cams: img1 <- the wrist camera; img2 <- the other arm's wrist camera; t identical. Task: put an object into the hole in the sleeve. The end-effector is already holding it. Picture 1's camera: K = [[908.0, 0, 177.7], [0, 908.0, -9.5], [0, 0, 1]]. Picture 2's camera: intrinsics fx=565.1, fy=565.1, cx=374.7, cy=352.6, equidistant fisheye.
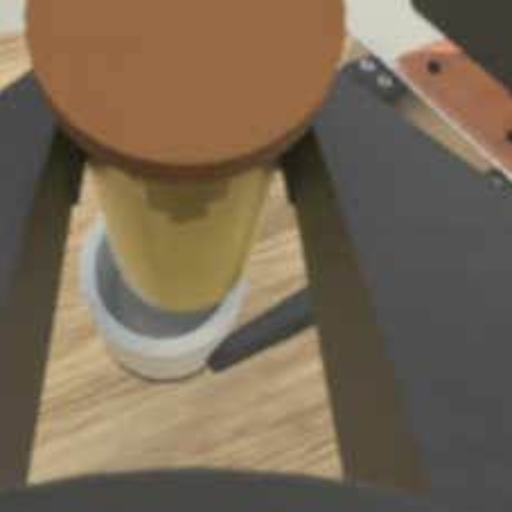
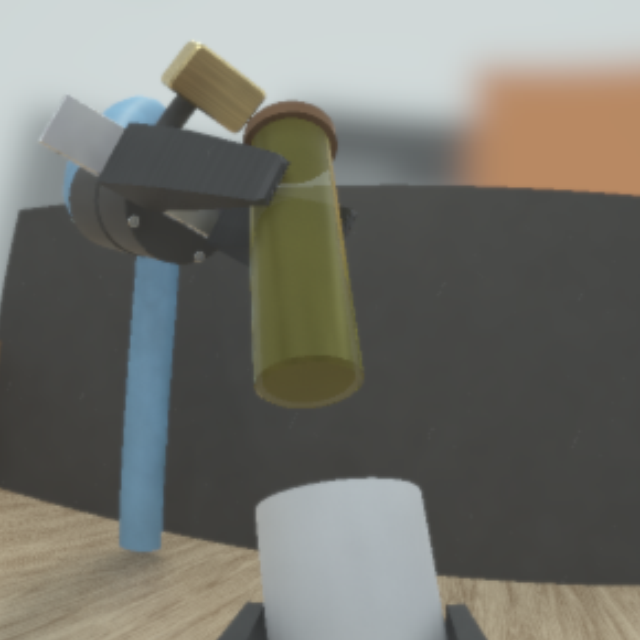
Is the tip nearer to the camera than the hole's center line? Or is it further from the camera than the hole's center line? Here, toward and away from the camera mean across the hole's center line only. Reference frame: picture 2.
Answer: Nearer
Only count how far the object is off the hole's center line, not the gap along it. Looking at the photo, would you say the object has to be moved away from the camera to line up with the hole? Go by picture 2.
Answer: Yes
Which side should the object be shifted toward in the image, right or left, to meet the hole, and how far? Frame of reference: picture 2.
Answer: Right, 3.6 mm
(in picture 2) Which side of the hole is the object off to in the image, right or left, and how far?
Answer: Left, 3.6 mm
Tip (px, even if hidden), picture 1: (181, 240)
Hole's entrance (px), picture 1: (162, 266)
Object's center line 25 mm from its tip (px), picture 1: (182, 204)
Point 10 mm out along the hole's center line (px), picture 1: (162, 256)
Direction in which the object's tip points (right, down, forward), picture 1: [0.00, 0.48, 0.88]
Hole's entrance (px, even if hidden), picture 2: (338, 505)
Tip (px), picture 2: (309, 387)
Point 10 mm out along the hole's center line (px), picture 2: (333, 463)
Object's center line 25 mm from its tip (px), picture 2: (301, 303)
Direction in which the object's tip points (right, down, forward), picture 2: [0.14, 0.86, -0.50]
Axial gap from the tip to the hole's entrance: 29.4 mm
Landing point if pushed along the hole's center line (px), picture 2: (322, 504)
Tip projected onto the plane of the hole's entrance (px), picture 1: (181, 272)
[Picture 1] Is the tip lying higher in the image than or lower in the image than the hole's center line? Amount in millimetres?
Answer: Lower, 1.2 mm
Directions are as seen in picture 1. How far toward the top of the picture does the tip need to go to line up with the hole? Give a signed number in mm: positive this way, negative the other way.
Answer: 1.2
